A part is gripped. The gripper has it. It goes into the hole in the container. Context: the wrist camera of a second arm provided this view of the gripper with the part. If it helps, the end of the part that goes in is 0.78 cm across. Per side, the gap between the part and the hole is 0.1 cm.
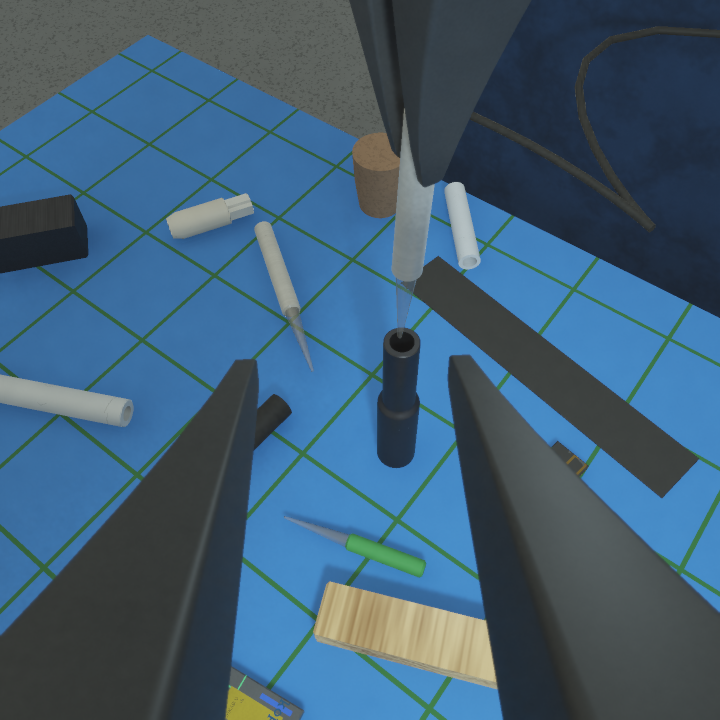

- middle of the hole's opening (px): (402, 341)
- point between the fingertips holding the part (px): (416, 167)
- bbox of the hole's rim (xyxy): [389, 331, 414, 352]
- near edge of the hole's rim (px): (401, 352)
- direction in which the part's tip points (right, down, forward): [-0.01, 0.51, 0.86]
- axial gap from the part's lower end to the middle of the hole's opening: 2 mm
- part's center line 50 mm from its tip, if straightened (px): (404, 248)
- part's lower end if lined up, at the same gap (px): (402, 338)
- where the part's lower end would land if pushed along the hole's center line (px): (399, 340)
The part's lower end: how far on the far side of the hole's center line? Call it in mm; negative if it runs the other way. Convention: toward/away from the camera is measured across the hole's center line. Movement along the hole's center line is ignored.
1
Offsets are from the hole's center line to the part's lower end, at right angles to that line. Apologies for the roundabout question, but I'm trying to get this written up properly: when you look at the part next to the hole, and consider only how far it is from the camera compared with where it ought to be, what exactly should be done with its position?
Move it closer to the camera
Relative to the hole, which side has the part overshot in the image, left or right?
Left
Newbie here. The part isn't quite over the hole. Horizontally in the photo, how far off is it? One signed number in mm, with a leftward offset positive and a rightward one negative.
+1 mm
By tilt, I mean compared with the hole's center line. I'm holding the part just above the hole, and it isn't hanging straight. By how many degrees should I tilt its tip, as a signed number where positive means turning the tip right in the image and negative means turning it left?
2°
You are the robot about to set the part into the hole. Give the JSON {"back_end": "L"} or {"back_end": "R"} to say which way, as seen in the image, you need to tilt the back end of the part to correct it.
{"back_end": "L"}
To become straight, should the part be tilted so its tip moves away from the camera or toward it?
It should be tilted so its tip moves toward the camera.
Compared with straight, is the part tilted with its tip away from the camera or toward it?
It's tilted with its tip away from the camera.
